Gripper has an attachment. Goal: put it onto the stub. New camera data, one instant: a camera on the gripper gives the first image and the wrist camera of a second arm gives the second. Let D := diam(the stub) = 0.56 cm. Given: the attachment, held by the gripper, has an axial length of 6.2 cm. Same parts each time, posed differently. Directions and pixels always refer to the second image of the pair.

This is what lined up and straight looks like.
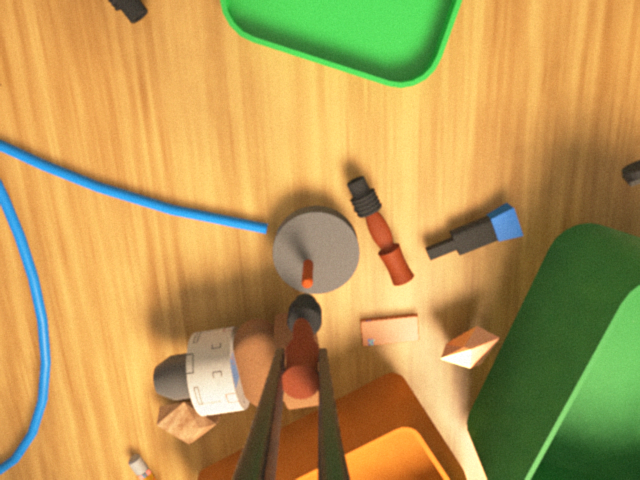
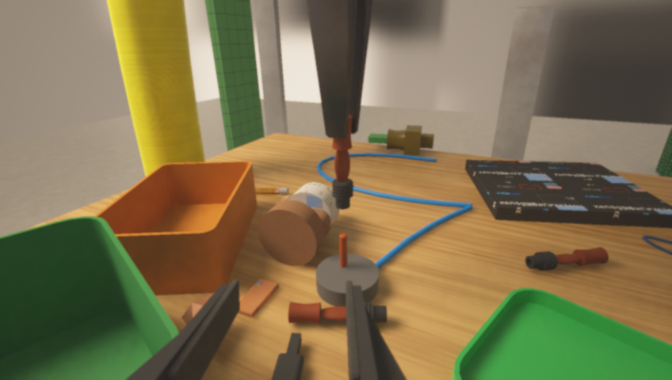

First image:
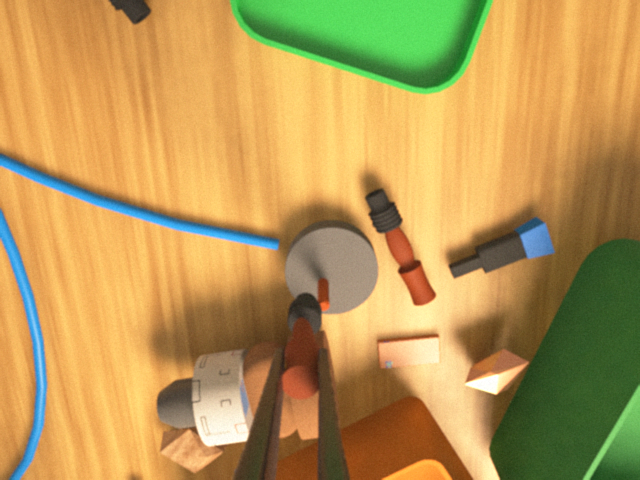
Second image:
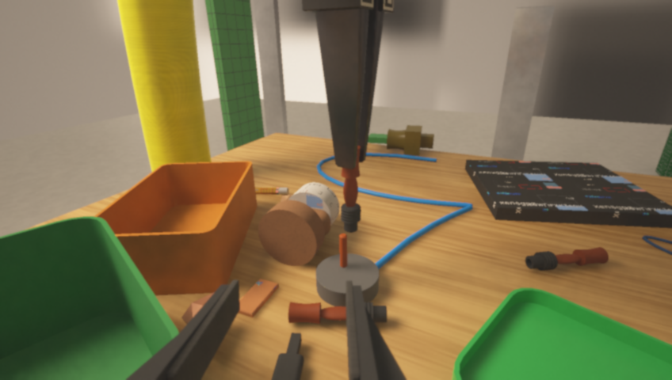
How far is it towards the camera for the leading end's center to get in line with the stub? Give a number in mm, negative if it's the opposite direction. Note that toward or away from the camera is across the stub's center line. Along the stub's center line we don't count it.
5.8
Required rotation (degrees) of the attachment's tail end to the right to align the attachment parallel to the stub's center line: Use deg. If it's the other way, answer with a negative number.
0.2
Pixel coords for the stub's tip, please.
(343, 234)
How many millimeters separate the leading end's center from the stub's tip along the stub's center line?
1.1 mm
